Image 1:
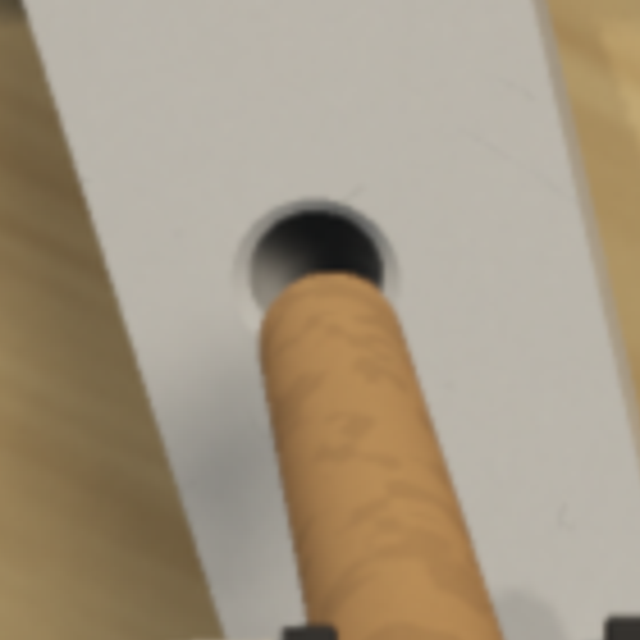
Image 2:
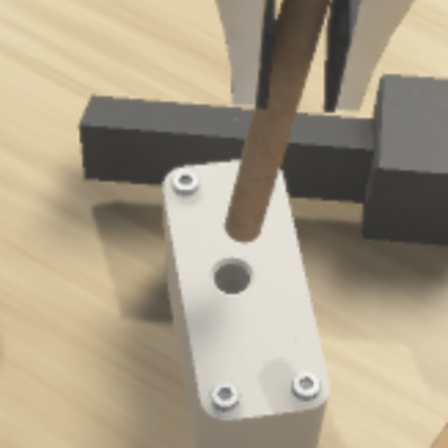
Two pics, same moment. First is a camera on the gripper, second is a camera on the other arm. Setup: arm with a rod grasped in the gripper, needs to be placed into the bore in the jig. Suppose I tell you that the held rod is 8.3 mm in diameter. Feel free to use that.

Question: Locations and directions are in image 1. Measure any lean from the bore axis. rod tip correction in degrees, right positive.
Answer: 7
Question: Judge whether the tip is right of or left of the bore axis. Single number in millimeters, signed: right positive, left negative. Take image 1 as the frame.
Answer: 1
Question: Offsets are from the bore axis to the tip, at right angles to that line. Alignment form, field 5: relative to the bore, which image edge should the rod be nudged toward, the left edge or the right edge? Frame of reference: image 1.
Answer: Left edge
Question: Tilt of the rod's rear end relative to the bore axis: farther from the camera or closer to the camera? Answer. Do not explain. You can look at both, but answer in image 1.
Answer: Closer
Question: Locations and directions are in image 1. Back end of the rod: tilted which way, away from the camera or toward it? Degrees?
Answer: Toward the camera, 2°
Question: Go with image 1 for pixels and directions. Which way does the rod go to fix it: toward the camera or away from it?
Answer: Away from the camera, 2 mm.
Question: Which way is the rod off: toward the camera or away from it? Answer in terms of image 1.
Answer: Toward the camera, 2 mm.
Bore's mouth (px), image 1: (316, 281)
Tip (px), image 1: (330, 344)
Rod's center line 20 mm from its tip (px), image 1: (363, 473)
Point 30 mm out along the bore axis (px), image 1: (290, 462)
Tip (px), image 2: (242, 227)
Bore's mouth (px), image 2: (232, 276)
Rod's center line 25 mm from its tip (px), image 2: (262, 155)
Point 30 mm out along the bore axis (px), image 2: (236, 198)
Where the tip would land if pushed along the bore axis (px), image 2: (239, 270)
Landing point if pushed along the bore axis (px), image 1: (341, 251)
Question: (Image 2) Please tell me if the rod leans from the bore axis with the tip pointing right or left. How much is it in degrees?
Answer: 7 deg left
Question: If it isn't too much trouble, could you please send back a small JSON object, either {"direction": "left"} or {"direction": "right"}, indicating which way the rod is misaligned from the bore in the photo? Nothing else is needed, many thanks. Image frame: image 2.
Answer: {"direction": "right"}
